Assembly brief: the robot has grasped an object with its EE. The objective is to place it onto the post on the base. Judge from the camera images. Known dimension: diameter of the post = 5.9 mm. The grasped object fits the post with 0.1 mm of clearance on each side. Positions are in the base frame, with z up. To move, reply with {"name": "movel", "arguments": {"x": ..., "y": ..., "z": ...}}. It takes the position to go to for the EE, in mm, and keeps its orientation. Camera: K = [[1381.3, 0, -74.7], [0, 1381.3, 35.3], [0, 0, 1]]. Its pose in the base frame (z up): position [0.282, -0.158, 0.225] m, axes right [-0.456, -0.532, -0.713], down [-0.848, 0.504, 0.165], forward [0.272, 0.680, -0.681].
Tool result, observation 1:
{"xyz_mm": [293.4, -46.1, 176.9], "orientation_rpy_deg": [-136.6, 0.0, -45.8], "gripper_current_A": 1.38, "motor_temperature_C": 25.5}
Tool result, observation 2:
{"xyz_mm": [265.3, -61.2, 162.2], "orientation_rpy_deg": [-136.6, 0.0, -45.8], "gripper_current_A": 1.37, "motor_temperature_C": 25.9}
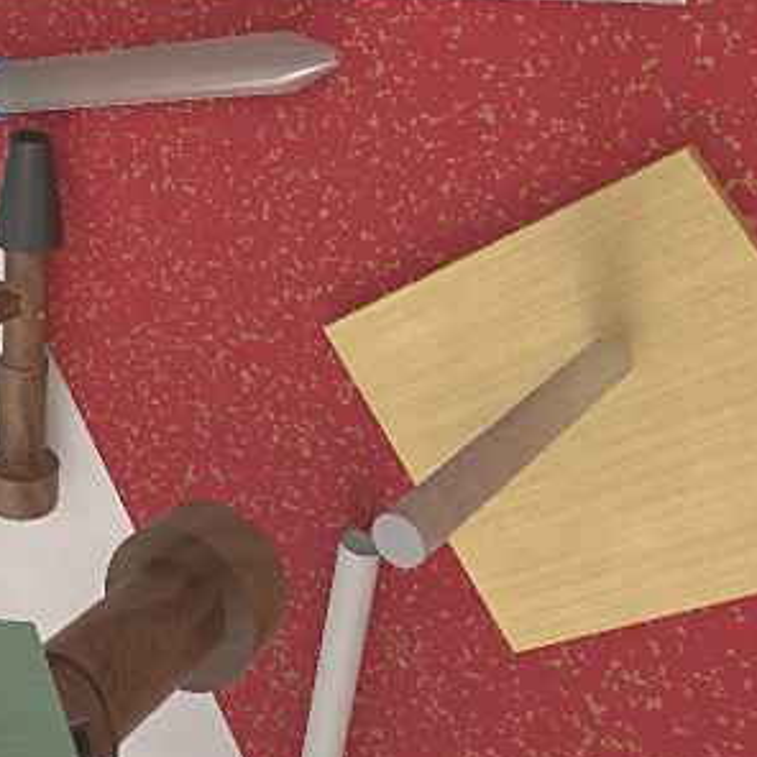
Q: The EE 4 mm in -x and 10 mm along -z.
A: {"name": "movel", "arguments": {"x": 261.3, "y": -61.2, "z": 152.2}}
